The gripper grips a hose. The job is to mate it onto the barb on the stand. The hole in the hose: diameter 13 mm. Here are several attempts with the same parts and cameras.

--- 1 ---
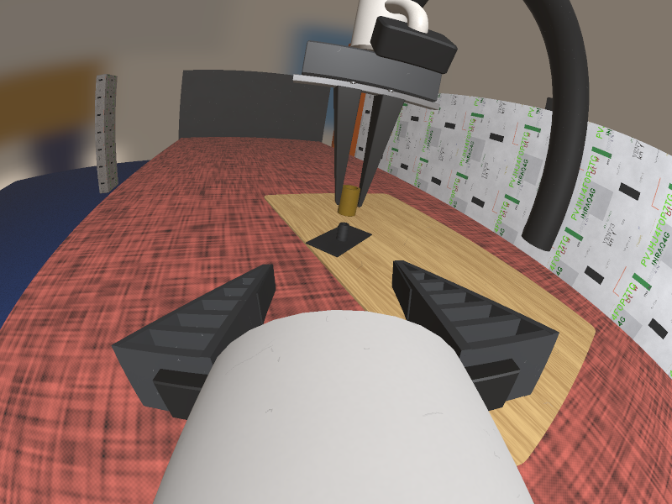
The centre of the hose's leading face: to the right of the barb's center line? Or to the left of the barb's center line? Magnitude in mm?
0.0 mm

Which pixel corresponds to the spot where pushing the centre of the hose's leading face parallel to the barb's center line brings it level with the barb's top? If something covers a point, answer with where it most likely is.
(344, 223)

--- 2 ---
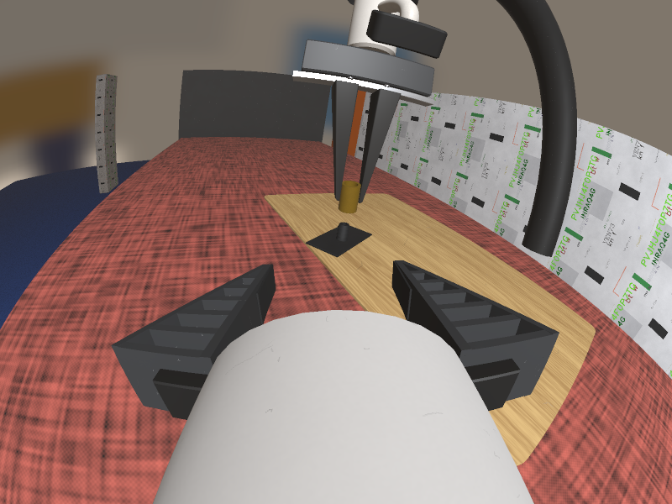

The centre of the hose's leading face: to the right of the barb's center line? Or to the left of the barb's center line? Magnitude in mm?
right, 0.3 mm

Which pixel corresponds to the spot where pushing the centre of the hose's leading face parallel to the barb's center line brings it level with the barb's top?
(344, 224)

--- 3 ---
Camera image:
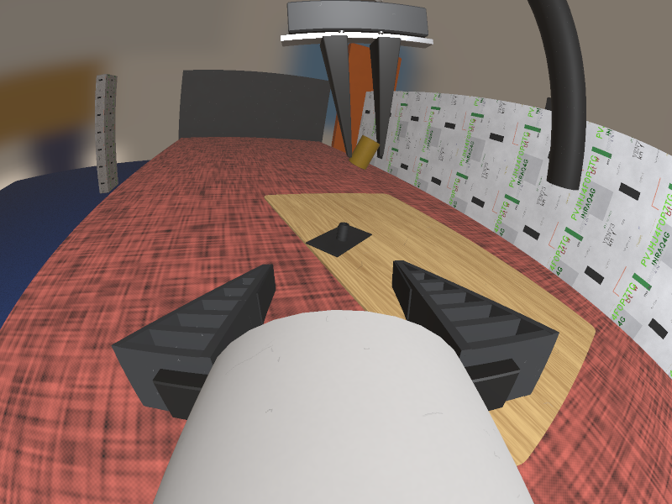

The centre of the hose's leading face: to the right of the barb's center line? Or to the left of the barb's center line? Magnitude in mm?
right, 1.8 mm

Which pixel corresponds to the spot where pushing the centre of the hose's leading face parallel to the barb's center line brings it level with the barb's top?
(345, 225)
